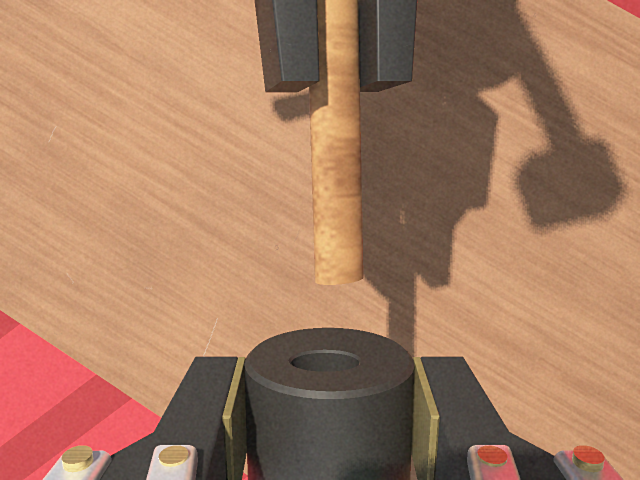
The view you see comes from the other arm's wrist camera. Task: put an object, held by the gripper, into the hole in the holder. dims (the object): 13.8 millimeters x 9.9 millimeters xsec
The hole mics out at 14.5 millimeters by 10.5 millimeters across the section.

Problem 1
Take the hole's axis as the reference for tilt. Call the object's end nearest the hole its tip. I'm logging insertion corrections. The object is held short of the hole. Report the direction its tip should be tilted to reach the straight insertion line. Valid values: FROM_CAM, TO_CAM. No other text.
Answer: FROM_CAM
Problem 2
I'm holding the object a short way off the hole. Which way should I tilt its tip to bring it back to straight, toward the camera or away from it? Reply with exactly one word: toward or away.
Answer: away
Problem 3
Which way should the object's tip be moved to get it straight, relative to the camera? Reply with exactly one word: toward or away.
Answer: away
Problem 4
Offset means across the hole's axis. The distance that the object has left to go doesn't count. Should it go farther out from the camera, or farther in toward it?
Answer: Farther in toward the camera, 24 mm.
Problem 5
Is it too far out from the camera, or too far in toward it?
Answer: Too far out from the camera, 24 mm.
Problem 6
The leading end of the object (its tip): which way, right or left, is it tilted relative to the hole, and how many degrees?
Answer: Right, 1.7°
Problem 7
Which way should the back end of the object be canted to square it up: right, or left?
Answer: It should be canted right.
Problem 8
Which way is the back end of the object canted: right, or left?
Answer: It's canted left.
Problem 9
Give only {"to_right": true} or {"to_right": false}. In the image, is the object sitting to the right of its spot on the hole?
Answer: {"to_right": true}
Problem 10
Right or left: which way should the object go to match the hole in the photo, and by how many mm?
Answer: Left, 3 mm
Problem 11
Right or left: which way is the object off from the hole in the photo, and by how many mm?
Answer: Right, 3 mm
